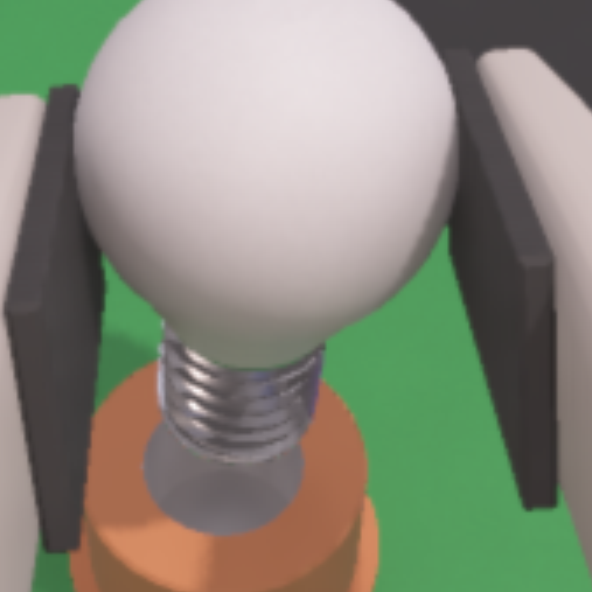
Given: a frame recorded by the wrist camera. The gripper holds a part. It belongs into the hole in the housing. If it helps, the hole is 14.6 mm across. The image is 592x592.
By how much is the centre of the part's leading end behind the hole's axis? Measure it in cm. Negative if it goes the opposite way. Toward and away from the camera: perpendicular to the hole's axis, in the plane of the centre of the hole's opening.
0.11

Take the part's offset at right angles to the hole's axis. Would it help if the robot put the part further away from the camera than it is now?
No

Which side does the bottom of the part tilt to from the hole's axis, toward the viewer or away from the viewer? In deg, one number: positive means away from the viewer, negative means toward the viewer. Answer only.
-6

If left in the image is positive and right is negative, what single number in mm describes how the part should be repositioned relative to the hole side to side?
+1.1 mm

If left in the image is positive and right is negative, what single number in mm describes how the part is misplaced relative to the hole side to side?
-1.1 mm

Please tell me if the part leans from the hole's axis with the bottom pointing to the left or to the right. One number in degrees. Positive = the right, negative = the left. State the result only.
-4

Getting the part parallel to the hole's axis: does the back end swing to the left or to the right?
Left
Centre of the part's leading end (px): (235,404)
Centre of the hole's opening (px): (223,463)
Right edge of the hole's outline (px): (303,462)
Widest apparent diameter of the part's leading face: 154 px
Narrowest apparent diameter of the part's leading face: 122 px
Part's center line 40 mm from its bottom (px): (277,61)
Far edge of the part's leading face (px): (234,345)
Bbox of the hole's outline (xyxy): [143, 395, 303, 535]
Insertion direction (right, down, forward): [-0.01, 0.59, 0.81]
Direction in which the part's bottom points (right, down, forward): [-0.09, 0.66, 0.75]
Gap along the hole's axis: 0.83 cm
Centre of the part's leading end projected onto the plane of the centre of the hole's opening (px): (235,453)
